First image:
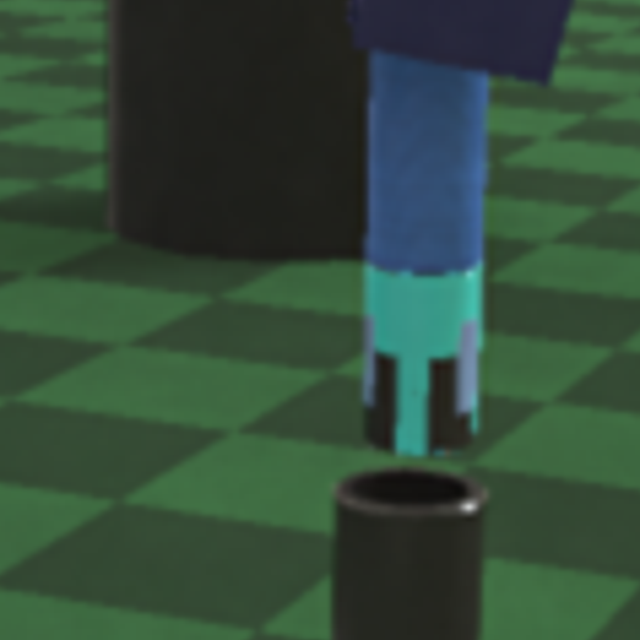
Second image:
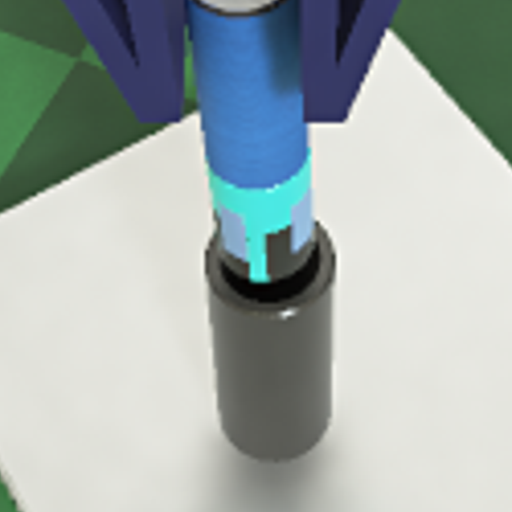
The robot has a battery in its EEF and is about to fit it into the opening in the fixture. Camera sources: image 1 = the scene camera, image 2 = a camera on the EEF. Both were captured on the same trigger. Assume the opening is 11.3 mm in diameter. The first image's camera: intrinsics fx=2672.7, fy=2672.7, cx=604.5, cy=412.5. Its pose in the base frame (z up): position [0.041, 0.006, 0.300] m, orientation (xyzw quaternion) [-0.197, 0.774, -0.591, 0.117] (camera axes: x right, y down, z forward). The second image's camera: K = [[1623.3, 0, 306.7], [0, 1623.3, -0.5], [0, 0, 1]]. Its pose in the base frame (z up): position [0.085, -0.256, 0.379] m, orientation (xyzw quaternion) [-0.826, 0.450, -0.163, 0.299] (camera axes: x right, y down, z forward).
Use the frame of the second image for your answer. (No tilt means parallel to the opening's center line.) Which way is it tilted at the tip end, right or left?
right
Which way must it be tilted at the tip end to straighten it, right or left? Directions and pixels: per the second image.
left
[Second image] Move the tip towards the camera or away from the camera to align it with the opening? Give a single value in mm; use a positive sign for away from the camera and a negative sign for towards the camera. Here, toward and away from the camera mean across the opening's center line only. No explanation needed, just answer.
+1
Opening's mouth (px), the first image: (410, 488)
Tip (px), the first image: (419, 440)
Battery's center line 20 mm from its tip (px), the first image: (425, 232)
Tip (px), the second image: (265, 239)
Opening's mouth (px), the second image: (269, 257)
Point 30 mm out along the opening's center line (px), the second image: (264, 95)
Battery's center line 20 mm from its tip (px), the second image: (255, 130)
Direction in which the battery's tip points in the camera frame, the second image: [0.03, 0.65, 0.76]
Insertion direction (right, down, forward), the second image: [0.00, 0.64, 0.77]
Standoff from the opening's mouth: 5 mm
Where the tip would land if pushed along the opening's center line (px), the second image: (266, 263)
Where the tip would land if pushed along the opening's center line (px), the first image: (417, 489)
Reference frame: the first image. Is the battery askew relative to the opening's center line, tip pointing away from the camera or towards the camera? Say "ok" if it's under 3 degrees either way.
ok
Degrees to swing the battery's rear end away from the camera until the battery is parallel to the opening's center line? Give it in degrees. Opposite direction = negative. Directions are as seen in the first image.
+1.8
